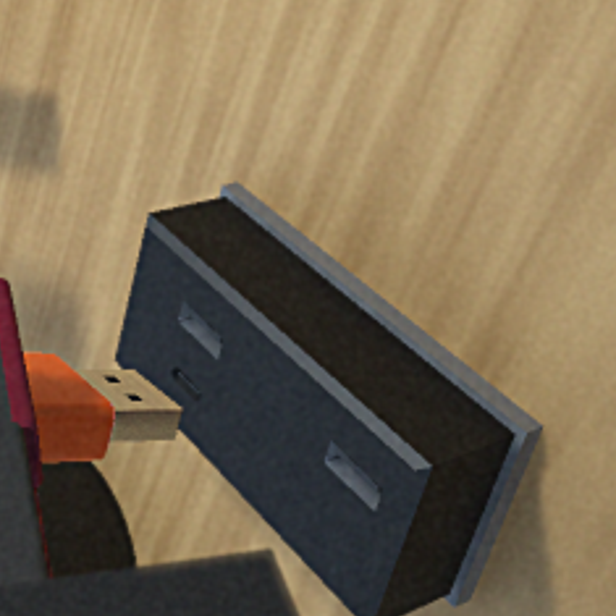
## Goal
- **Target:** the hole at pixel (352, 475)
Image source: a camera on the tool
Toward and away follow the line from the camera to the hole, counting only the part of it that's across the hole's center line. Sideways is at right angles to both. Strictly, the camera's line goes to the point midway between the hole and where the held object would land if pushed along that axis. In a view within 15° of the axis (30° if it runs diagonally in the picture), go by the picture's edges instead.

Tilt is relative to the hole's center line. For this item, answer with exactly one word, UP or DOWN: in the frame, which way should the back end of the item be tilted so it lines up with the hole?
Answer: DOWN
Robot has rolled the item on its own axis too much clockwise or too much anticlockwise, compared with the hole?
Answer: anticlockwise
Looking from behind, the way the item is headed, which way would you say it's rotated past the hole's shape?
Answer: Counterclockwise.
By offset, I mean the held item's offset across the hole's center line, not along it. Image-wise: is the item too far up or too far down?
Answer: Too far up
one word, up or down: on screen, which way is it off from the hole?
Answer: up
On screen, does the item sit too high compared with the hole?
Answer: Yes
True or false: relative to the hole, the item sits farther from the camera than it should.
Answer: False
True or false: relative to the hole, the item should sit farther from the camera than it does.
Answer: True
